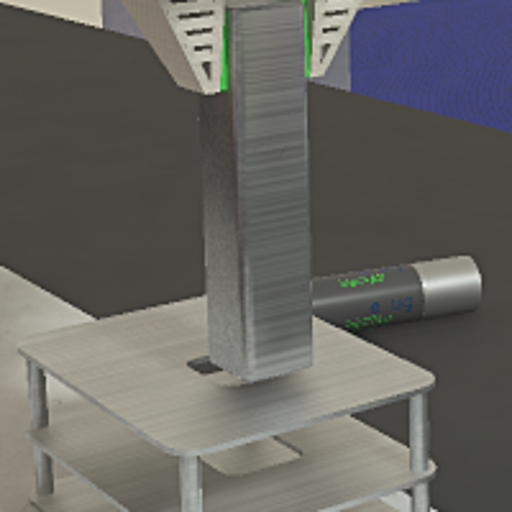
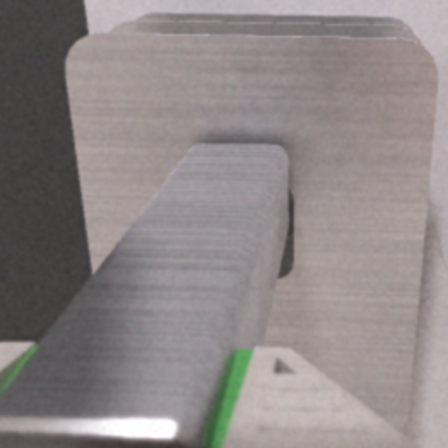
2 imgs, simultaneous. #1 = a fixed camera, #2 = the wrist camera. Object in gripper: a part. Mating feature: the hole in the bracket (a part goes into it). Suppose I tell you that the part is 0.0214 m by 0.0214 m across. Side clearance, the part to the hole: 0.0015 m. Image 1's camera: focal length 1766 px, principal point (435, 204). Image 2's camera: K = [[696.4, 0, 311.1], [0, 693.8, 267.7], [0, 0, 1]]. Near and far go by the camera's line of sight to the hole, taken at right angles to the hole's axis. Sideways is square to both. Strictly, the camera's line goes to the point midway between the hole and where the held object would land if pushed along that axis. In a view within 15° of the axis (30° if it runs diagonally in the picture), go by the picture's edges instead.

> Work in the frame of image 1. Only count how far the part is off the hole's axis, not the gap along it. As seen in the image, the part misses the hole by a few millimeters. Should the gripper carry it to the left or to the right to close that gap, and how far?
To the left, 4.9 mm
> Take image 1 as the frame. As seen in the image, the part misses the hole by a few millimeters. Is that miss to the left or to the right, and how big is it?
To the right, 4.9 mm
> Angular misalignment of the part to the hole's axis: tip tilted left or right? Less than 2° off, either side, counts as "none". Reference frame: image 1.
none
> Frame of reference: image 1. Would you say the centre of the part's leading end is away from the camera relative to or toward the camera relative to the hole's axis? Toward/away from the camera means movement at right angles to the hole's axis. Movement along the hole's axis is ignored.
toward
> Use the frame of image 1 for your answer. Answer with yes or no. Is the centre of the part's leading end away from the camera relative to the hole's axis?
no
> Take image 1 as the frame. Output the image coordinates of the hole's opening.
(242, 364)
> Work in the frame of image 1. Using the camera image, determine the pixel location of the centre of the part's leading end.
(261, 364)
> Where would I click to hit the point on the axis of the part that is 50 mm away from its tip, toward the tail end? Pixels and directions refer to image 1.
(255, 179)
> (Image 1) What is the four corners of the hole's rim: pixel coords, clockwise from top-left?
(180, 362), (259, 342), (306, 367), (225, 388)
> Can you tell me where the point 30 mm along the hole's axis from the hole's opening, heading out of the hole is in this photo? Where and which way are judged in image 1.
(237, 257)
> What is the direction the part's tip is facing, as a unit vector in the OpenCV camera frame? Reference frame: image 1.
[0.01, 0.96, 0.26]
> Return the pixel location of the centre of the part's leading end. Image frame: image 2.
(239, 190)
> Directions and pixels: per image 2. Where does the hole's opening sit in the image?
(240, 231)
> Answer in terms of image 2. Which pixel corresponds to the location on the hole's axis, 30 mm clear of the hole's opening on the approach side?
(220, 290)
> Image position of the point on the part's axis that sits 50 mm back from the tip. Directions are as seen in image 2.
(193, 295)
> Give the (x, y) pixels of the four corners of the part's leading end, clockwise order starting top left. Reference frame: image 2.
(192, 146), (283, 147), (285, 232), (198, 231)
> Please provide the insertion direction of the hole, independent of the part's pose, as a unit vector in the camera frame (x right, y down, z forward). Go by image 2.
[0.04, -0.43, 0.90]
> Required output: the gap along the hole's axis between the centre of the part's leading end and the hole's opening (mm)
3.5 mm
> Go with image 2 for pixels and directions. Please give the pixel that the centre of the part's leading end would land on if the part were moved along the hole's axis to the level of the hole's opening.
(242, 185)
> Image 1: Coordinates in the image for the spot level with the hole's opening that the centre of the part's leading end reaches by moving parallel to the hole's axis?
(262, 377)
